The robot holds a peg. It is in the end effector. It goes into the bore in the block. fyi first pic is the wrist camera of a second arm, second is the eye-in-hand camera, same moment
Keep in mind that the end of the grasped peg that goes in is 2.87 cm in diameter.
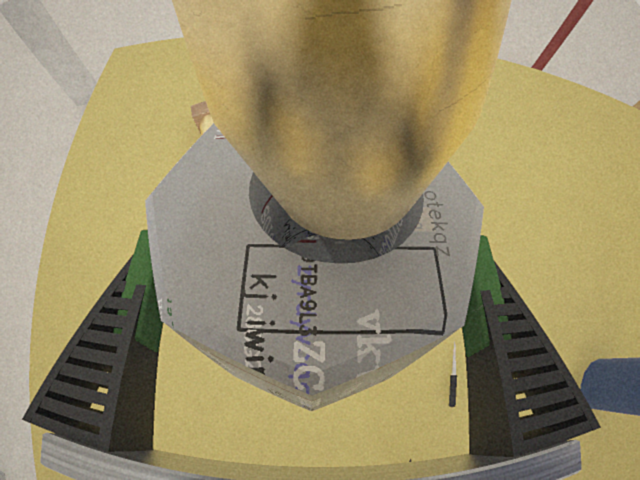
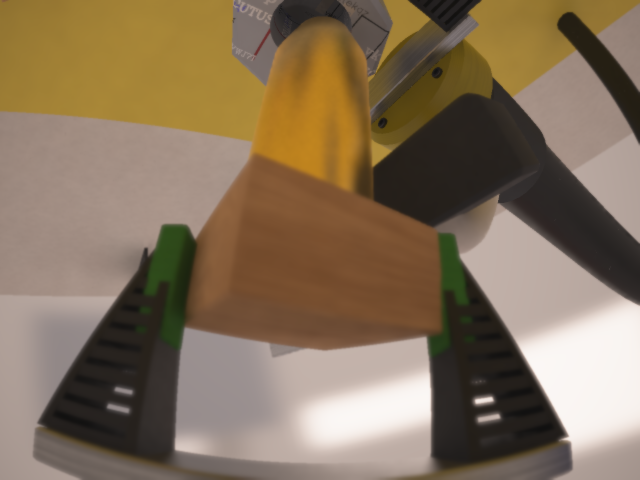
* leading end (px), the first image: (346, 180)
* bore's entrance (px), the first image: (337, 184)
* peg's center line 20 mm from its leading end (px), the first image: (344, 49)
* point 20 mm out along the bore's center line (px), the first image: (347, 77)
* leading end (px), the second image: (322, 40)
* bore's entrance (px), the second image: (310, 28)
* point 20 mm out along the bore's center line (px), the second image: (308, 54)
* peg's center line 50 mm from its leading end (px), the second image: (312, 146)
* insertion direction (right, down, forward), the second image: [0.01, -0.87, 0.49]
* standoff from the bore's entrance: 6.1 mm
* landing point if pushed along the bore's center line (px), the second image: (323, 32)
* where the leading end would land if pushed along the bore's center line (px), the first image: (343, 207)

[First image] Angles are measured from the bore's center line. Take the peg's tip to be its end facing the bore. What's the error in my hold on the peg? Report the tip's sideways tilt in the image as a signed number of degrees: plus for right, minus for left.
5.3°

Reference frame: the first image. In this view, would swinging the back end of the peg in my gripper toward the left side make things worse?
Yes

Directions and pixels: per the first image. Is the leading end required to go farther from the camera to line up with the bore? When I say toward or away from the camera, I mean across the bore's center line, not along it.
yes

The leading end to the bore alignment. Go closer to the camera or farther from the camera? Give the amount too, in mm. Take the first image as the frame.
farther, 4.5 mm

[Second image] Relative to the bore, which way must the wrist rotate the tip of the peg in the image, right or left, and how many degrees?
Left, 2.5 degrees
